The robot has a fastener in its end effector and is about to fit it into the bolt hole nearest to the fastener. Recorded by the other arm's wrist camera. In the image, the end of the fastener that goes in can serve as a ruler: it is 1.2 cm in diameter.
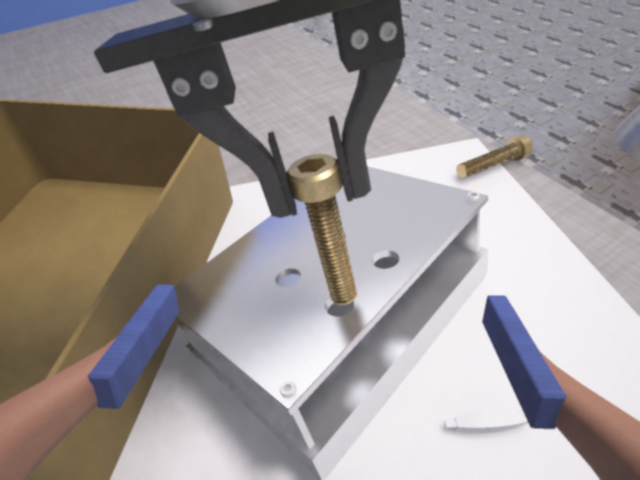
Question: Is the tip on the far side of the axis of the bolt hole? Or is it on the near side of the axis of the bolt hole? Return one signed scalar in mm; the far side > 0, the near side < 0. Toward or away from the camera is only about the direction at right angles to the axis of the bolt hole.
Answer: -0.7
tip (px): (343, 295)
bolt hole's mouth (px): (339, 305)
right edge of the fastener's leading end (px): (356, 291)
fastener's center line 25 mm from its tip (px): (333, 251)
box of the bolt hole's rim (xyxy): [324, 294, 354, 316]
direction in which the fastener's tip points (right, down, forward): [0.21, 0.77, 0.60]
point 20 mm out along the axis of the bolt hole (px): (330, 272)
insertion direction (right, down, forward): [0.22, 0.77, 0.60]
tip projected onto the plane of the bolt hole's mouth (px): (346, 304)
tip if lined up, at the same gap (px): (336, 296)
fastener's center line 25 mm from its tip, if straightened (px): (332, 251)
